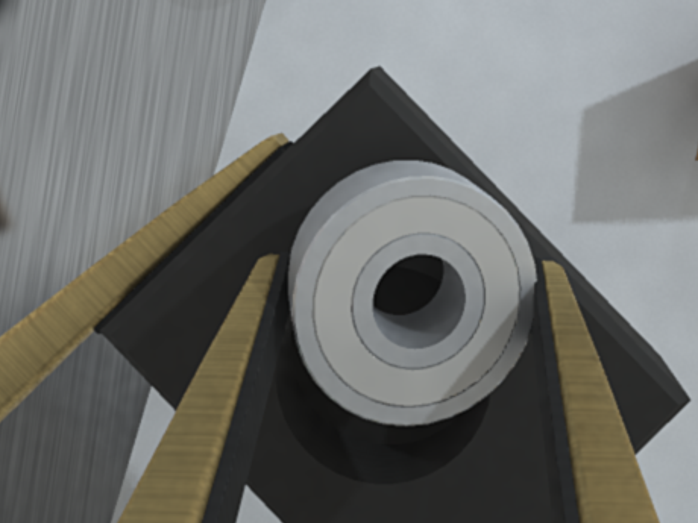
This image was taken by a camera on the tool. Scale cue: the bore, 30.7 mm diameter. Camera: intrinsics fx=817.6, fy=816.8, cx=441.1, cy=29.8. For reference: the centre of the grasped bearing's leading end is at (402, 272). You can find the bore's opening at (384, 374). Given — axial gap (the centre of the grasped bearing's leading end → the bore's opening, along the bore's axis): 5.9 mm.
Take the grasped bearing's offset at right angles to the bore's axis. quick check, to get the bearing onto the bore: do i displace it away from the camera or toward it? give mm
away from the camera, 16.2 mm

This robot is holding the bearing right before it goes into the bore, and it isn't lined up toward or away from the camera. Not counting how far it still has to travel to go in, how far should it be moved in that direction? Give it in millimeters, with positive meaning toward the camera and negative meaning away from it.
-16.2 mm

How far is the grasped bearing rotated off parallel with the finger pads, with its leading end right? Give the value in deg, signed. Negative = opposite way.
-14
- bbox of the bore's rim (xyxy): [276, 266, 491, 483]
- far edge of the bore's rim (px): (363, 482)
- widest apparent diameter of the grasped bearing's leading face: 231 px
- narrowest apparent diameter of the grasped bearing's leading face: 214 px
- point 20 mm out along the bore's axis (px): (371, 443)
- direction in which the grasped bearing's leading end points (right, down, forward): [-0.23, -0.01, 0.97]
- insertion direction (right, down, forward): [0.00, 0.02, 1.00]
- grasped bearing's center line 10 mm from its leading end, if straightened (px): (397, 295)
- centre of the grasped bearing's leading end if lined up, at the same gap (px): (380, 392)
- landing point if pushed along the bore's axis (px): (404, 261)
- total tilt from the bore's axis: 14°
